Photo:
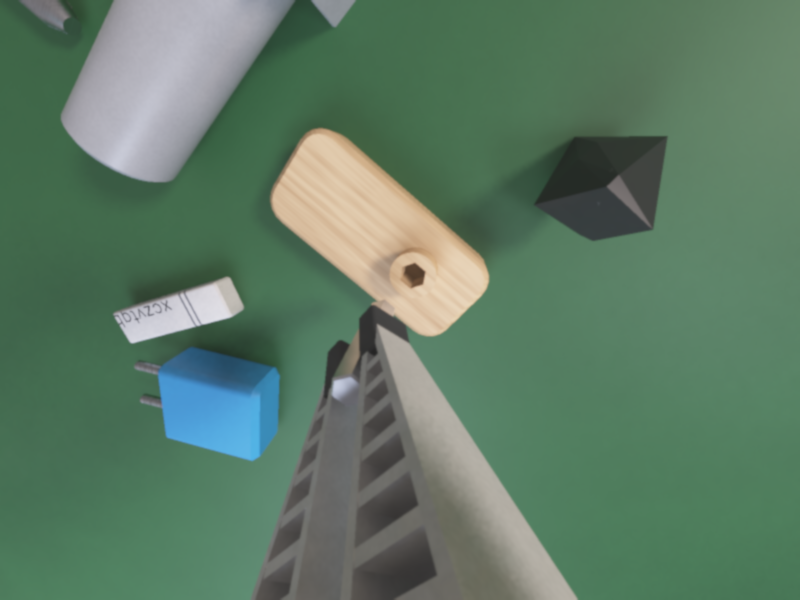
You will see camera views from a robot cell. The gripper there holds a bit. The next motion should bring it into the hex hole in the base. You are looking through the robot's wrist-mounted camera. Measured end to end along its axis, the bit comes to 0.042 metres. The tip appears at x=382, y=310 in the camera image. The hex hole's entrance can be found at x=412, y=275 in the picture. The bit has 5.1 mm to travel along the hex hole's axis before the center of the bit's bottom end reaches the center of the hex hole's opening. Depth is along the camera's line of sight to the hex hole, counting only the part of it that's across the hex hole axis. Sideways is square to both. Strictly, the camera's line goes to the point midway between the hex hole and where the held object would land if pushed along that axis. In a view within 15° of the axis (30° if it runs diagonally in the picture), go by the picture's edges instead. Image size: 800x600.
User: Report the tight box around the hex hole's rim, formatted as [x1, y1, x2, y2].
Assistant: [400, 263, 425, 288]
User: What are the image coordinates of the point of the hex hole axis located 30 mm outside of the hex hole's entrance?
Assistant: x=396, y=311
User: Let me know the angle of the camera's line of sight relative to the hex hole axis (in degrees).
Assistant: 18
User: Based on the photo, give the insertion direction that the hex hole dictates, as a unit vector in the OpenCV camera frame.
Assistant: [0.16, -0.35, 0.92]
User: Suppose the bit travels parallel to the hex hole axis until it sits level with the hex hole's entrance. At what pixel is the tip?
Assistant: x=385, y=305
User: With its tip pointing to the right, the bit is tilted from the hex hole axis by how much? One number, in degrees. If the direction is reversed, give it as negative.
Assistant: -3
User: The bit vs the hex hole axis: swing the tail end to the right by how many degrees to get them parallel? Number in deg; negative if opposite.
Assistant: -3
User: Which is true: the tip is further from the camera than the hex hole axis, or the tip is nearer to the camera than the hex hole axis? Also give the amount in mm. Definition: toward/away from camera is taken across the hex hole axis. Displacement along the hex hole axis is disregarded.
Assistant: 13 mm further
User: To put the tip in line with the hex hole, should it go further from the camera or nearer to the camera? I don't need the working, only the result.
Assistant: nearer
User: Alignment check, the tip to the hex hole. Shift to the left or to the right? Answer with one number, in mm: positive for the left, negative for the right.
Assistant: -3
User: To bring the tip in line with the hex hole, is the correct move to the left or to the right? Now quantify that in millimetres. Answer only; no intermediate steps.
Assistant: 3 mm right
